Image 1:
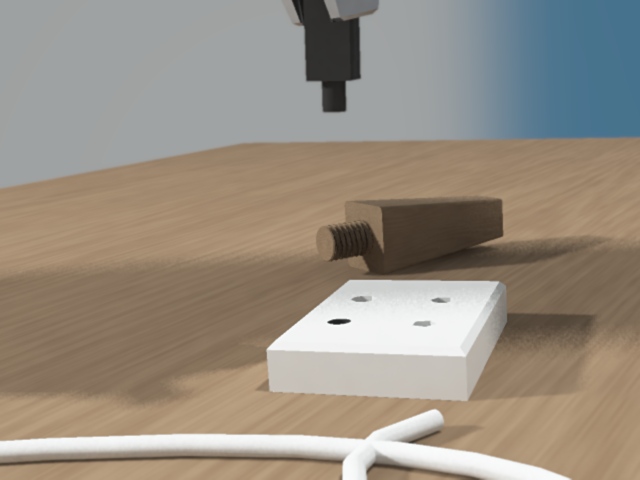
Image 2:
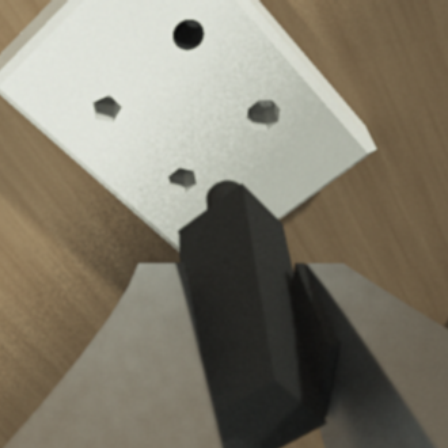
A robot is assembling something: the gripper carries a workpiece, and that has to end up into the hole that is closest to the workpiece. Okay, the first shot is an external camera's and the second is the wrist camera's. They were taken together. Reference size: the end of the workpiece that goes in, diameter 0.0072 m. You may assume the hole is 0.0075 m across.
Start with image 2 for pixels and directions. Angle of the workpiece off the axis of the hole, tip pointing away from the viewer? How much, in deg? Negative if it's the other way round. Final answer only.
0

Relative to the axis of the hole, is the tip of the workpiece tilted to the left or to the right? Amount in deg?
Right, 2°

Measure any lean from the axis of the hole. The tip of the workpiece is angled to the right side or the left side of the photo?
It is angled to the right side.

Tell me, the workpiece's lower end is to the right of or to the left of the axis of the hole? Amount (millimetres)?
Right, 1 mm

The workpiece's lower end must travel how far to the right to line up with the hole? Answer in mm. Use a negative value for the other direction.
-1

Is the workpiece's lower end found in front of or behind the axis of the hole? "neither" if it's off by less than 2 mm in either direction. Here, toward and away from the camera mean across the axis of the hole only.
Behind

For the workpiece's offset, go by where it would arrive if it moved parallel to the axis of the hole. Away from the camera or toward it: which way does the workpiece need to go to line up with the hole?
toward

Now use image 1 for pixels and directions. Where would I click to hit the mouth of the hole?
x=339, y=321

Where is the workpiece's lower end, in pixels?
x=334, y=111

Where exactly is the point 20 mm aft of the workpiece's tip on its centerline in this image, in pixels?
x=332, y=42

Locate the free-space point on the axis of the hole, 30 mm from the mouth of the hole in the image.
x=333, y=224

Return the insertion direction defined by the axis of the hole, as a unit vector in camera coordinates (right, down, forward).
[0.06, 0.98, 0.18]

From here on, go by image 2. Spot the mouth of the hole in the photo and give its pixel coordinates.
x=188, y=34

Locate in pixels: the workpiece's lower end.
x=226, y=196

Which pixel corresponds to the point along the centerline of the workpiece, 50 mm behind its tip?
x=255, y=409

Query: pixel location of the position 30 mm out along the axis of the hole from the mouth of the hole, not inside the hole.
x=200, y=93

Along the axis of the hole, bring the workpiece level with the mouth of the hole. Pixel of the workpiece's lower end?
x=194, y=50

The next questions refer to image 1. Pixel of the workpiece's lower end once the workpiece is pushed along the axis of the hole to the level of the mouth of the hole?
x=346, y=318
